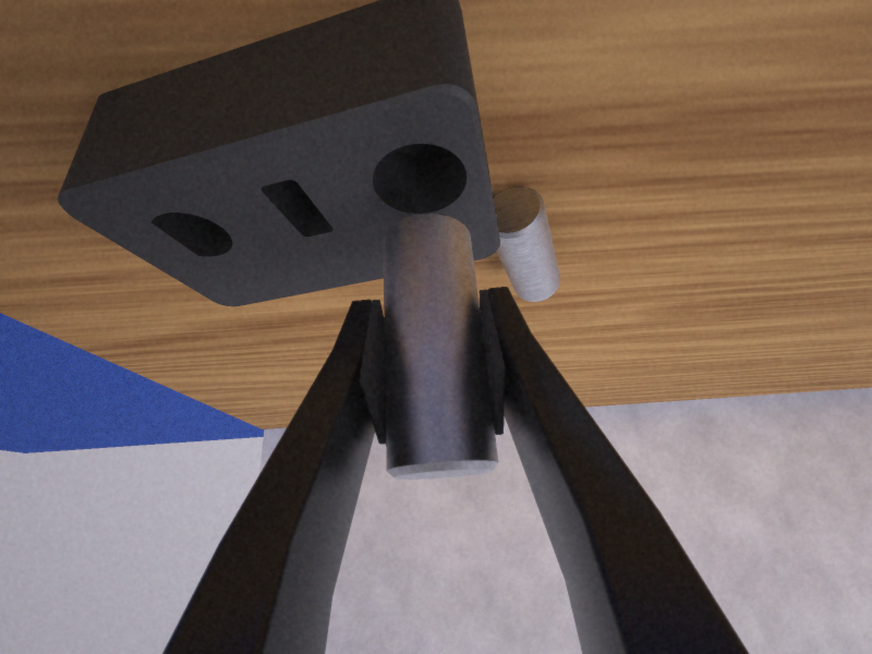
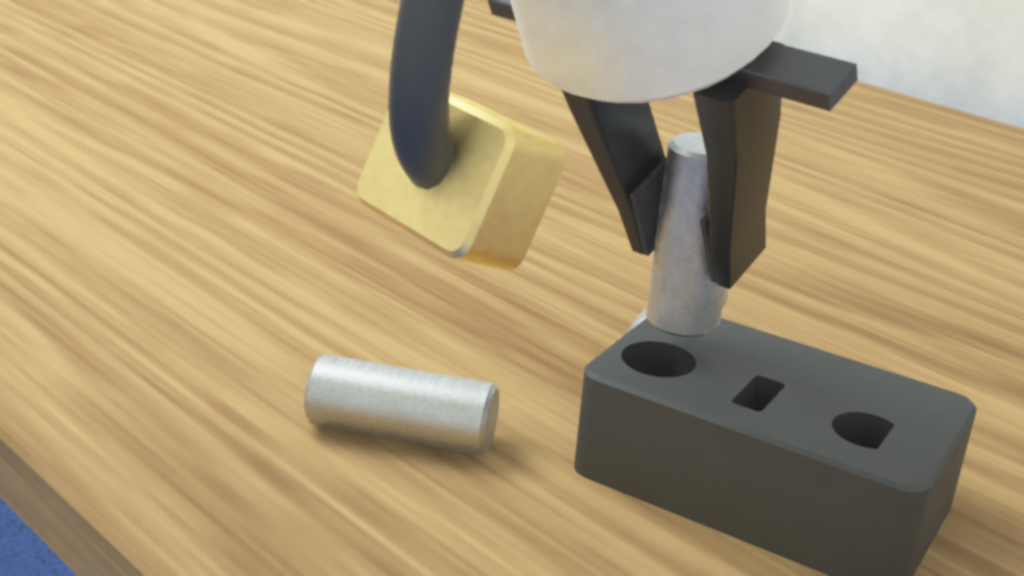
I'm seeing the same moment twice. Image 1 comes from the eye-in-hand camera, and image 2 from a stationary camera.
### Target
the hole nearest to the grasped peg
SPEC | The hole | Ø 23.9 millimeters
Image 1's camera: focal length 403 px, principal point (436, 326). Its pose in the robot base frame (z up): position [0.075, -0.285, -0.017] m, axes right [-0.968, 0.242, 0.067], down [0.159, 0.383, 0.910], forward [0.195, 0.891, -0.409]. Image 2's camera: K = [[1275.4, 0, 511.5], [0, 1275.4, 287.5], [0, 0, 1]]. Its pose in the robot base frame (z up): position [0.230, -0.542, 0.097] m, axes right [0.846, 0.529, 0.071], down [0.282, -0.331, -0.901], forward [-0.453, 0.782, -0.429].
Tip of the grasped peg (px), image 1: (426, 238)
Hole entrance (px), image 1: (420, 182)
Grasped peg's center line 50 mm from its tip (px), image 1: (439, 425)
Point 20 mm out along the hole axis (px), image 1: (424, 247)
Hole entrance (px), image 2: (658, 358)
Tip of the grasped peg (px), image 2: (682, 322)
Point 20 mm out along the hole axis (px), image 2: (666, 302)
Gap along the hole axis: 9 mm
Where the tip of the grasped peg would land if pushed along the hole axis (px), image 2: (678, 347)
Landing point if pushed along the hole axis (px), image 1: (424, 211)
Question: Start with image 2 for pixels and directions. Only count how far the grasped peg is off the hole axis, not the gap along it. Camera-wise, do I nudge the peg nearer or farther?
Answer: nearer
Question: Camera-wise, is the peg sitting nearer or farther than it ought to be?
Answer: farther
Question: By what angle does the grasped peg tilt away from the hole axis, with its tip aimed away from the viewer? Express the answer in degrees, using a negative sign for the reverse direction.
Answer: 0.0
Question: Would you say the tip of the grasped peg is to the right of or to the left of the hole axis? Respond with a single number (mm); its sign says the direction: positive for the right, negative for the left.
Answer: 6
